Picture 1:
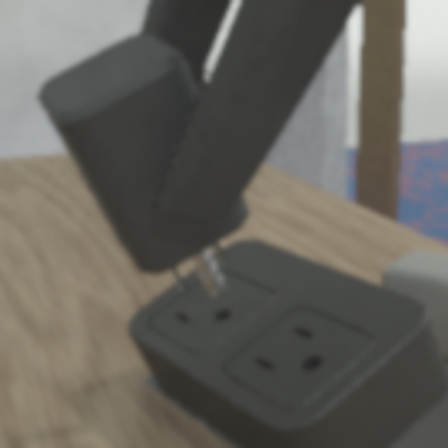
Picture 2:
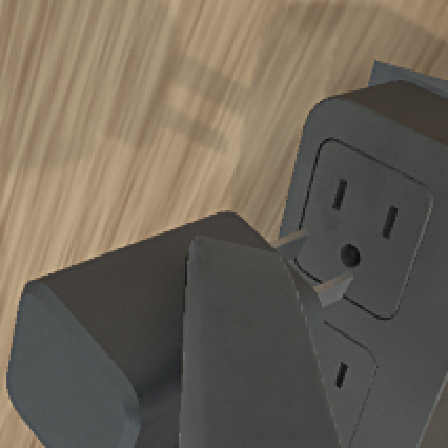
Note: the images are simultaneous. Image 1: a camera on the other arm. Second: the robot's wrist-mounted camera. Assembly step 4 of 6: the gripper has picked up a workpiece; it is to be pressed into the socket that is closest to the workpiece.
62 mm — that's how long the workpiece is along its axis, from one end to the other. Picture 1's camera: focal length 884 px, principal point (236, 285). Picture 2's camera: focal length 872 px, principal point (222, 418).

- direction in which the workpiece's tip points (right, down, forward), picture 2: [0.71, -0.40, 0.58]
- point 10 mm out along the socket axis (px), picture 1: (196, 280)
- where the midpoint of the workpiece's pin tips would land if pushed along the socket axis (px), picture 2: (348, 265)
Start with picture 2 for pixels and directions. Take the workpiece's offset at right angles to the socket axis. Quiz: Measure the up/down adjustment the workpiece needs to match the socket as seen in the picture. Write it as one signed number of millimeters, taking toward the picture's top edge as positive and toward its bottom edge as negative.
+6 mm
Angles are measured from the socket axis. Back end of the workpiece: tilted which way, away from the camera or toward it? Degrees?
Away from the camera, 3°
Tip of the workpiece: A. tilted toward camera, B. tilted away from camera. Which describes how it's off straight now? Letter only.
A
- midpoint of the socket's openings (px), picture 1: (210, 309)
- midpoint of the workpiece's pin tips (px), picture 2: (314, 281)
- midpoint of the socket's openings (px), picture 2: (357, 231)
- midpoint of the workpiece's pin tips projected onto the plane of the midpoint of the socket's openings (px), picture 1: (227, 317)
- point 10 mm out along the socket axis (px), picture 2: (327, 244)
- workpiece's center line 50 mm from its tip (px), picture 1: (127, 118)
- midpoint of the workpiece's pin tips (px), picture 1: (210, 282)
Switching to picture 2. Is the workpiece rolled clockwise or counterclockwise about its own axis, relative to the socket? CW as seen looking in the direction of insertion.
clockwise
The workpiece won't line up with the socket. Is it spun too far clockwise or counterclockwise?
It's spun 14° too far clockwise.
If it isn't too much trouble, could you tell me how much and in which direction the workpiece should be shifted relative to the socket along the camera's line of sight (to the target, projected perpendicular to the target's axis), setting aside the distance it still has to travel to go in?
5 mm toward the camera
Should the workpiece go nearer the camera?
Yes
